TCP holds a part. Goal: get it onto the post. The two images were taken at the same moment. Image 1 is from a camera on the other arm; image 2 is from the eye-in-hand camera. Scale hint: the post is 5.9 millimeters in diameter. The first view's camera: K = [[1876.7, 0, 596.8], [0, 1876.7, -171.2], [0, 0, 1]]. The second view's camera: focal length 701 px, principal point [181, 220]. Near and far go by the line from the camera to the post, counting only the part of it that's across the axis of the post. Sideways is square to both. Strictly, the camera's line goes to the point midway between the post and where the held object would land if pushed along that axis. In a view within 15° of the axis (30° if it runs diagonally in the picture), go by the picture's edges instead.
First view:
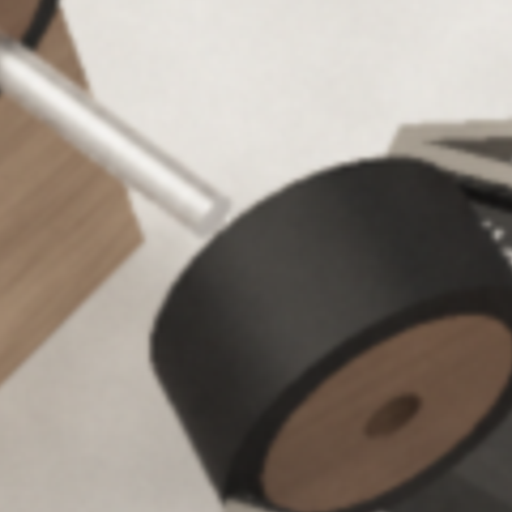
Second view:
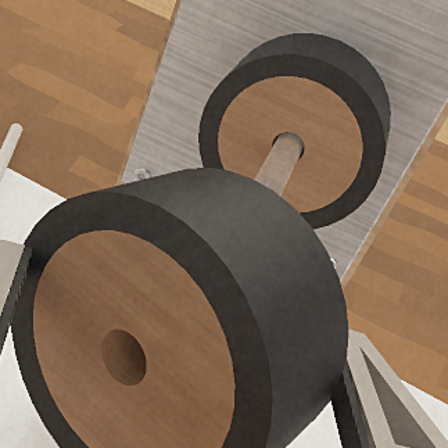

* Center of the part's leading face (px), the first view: [309, 277]
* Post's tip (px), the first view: [214, 218]
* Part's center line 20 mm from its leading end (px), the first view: [389, 410]
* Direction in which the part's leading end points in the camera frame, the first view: [-0.54, -0.60, 0.60]
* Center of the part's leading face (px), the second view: [217, 306]
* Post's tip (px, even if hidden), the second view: [234, 251]
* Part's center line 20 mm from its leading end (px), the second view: [127, 355]
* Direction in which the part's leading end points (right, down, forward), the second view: [0.58, -0.20, 0.79]
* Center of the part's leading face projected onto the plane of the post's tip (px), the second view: [240, 259]
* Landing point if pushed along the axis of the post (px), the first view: [223, 213]
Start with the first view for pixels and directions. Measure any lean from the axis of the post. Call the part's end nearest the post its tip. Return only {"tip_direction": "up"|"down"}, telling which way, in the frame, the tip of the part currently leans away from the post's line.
{"tip_direction": "up"}
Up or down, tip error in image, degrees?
Up 18.6°
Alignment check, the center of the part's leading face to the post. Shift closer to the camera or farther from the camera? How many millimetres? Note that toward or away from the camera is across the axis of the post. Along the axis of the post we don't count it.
Closer, 1.3 mm
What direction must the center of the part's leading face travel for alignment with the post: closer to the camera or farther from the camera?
Closer
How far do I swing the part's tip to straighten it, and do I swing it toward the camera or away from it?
10.8°, toward the camera
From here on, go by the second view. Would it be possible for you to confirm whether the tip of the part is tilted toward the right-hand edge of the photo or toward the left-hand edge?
It is tilted toward the right-hand edge.
